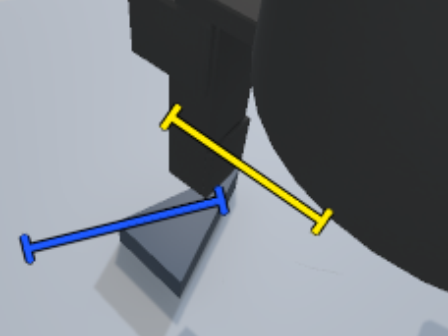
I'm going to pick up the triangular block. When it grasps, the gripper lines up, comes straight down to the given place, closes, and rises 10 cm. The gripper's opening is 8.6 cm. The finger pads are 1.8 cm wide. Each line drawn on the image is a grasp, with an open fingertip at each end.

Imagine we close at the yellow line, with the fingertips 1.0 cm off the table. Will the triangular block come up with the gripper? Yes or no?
Yes
